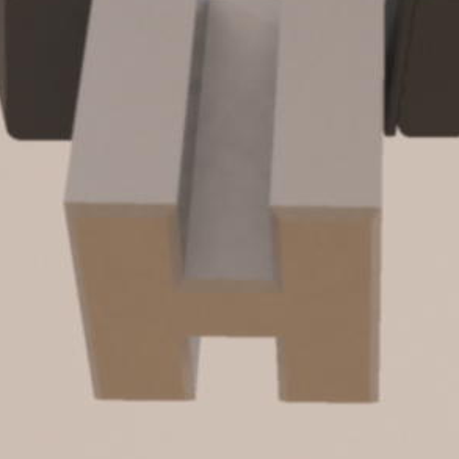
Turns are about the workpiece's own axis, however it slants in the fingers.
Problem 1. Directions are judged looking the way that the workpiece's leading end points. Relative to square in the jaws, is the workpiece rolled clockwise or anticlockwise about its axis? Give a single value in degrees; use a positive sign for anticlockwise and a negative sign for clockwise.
-7
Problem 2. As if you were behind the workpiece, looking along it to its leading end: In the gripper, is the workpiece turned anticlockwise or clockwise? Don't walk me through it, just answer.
clockwise
